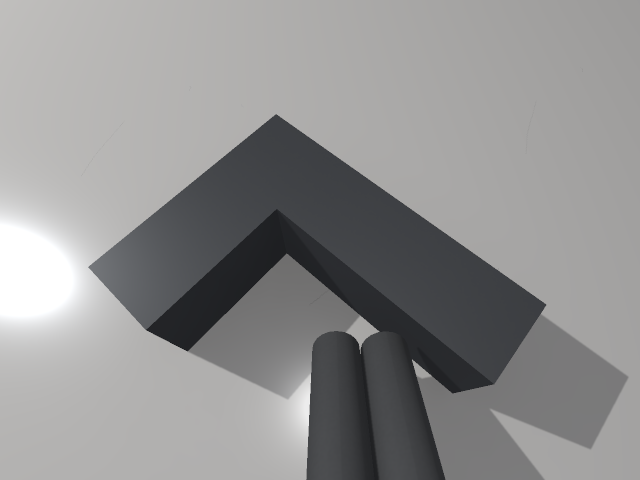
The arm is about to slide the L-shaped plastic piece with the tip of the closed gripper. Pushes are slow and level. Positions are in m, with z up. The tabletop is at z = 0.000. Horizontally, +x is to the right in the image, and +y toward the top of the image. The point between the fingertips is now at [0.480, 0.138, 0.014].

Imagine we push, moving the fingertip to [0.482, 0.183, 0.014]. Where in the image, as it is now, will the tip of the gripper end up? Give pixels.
[359, 217]

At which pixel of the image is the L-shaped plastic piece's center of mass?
[310, 252]

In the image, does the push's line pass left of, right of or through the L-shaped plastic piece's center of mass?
Right of it

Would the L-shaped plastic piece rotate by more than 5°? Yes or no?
Yes

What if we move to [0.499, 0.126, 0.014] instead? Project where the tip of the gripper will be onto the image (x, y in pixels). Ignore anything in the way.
[433, 398]

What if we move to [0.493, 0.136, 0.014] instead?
[405, 360]
